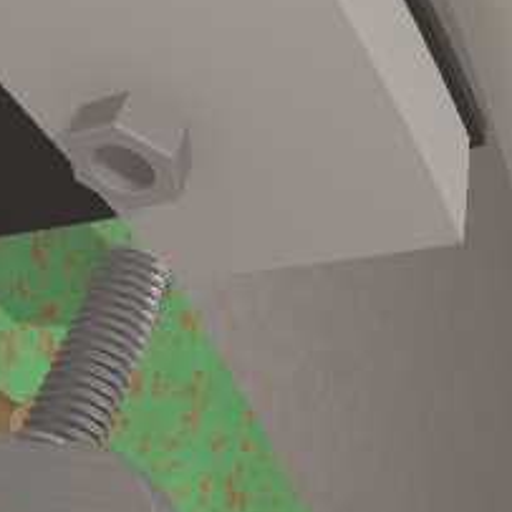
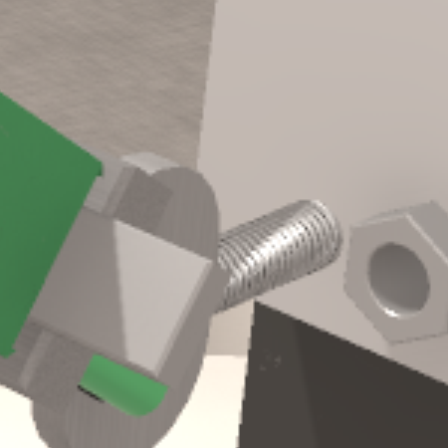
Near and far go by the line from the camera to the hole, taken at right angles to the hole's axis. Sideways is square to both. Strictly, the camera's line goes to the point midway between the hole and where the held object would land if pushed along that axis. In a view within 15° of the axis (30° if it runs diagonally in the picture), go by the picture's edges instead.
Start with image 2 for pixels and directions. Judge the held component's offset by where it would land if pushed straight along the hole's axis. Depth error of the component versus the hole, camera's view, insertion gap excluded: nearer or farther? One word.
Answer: nearer

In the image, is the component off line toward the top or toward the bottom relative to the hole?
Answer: Toward the top

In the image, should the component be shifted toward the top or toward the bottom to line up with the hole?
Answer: Toward the bottom
